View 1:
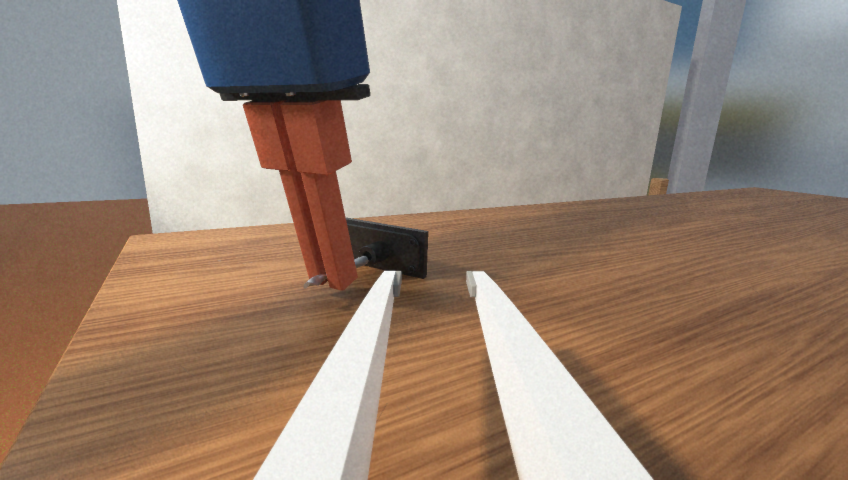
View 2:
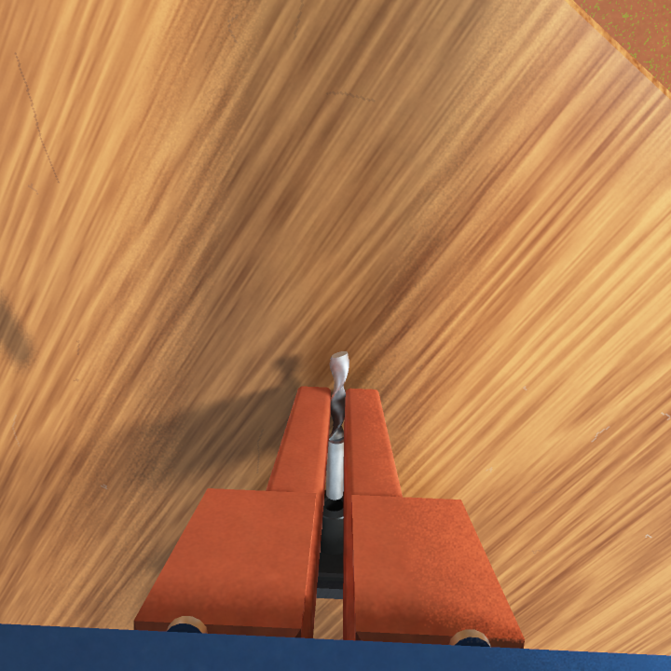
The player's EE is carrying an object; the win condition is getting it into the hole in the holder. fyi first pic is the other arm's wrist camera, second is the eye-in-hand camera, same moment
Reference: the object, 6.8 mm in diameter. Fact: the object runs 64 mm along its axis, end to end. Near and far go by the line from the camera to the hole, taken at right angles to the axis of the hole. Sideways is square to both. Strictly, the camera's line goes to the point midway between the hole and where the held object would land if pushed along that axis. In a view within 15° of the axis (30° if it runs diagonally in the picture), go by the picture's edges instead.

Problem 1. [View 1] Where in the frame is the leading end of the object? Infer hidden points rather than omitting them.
(365, 259)
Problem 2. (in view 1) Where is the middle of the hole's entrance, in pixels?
(367, 256)
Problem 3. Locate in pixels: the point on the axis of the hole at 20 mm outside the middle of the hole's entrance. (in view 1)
(351, 263)
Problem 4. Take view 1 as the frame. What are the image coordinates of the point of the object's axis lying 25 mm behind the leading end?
(344, 268)
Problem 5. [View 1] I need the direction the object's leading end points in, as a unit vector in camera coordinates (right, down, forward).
[0.47, -0.21, 0.86]
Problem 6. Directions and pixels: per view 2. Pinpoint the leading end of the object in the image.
(334, 494)
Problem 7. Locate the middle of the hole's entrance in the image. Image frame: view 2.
(334, 502)
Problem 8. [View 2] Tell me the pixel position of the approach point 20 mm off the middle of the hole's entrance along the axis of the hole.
(335, 463)
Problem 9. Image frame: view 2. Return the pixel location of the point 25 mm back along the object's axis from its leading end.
(336, 444)
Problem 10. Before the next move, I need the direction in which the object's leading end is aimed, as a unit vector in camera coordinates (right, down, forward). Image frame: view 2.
[-0.03, 0.90, 0.44]
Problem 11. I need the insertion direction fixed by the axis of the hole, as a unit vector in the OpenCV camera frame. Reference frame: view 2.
[-0.03, 0.90, 0.43]
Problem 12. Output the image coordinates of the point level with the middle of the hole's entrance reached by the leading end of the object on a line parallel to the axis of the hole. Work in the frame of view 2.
(334, 499)
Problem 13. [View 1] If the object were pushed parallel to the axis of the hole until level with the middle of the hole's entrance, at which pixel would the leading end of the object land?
(367, 258)
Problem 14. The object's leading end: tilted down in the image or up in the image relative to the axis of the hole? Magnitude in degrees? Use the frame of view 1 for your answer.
0°
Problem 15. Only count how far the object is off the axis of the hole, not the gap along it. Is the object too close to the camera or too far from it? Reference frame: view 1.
Too far
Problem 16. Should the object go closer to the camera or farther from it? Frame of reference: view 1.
Closer
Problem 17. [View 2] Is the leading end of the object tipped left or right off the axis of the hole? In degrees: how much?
0°
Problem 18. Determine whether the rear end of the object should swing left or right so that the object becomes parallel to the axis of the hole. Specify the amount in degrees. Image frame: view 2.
0°
